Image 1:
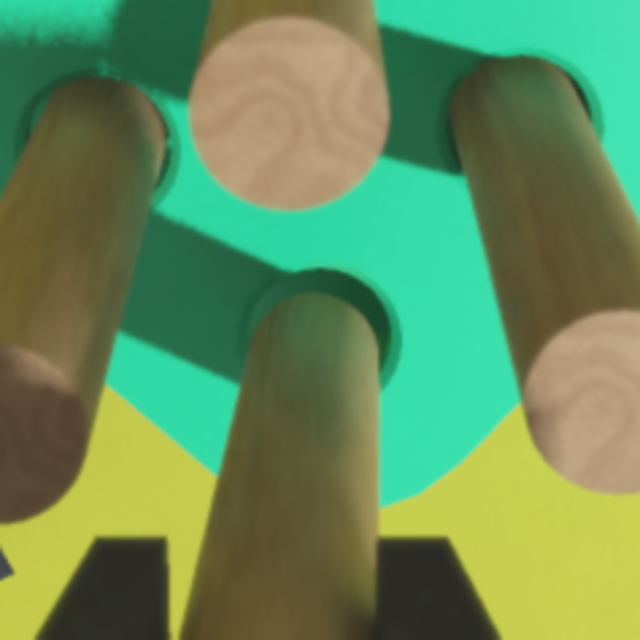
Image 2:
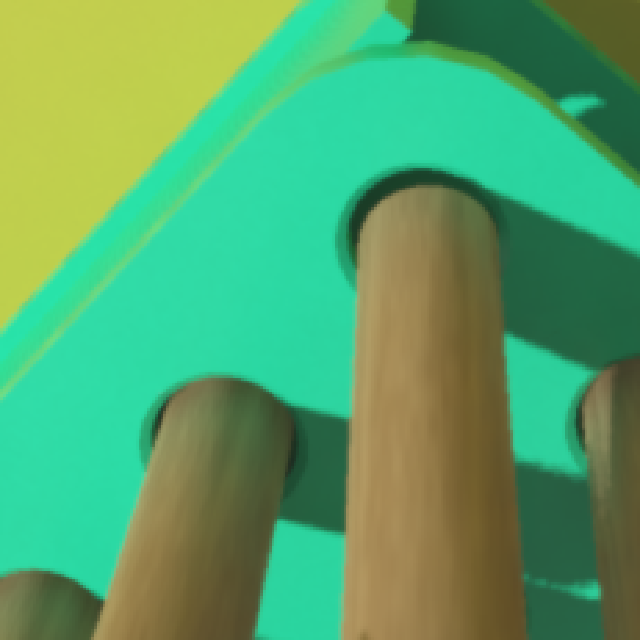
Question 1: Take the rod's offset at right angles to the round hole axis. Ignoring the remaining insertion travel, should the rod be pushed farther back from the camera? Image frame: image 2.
Yes.
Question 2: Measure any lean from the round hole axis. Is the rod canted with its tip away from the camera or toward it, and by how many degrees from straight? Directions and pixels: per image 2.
Tip toward the camera, 8.0°
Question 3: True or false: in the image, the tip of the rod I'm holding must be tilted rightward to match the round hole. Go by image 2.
True
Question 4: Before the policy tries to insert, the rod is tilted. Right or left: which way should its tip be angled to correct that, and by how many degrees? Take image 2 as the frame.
Right, 2.6 degrees
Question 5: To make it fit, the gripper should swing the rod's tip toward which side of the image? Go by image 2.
Right
